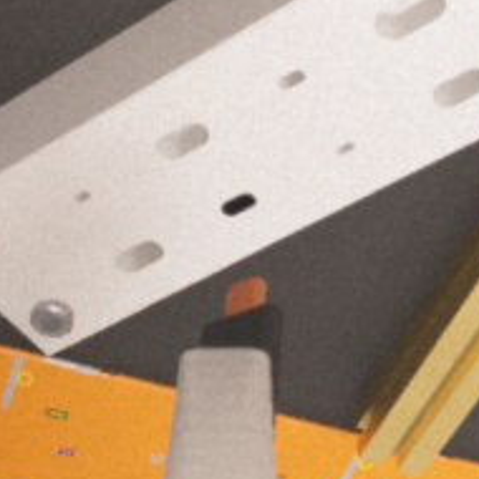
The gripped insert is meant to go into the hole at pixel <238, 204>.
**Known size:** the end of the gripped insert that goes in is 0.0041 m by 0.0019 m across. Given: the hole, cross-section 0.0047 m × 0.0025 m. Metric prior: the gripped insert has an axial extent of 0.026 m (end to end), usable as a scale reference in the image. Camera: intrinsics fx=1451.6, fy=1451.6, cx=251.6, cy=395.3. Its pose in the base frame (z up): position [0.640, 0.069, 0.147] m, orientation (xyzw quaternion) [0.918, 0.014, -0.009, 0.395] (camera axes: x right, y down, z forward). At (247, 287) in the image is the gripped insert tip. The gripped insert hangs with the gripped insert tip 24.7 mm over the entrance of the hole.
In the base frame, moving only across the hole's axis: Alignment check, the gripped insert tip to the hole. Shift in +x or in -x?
-x

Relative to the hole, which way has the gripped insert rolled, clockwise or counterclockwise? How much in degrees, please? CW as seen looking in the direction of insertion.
clockwise, 3.9°

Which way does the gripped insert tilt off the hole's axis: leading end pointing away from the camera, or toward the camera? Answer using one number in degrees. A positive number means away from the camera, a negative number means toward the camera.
-2.1

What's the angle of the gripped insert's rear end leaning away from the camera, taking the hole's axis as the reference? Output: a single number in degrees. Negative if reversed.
2.1

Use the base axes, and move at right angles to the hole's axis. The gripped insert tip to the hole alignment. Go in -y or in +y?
-y

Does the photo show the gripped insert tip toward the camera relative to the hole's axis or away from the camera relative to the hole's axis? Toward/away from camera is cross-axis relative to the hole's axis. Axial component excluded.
toward

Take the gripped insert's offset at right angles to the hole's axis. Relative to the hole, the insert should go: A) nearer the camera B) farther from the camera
B

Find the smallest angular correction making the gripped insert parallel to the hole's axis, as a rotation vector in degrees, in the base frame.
[-2, 3, 0]

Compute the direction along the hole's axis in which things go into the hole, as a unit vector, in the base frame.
[0.00, 0.00, -1.00]

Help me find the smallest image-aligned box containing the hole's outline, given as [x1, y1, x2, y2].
[220, 192, 257, 217]

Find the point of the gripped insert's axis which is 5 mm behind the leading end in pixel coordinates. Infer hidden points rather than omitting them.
(243, 323)

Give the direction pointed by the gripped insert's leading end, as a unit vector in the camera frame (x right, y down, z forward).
[0.07, -0.75, 0.66]

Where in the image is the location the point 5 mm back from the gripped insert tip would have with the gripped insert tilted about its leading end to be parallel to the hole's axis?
(245, 322)

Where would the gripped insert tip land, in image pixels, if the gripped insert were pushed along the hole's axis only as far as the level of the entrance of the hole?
(253, 137)
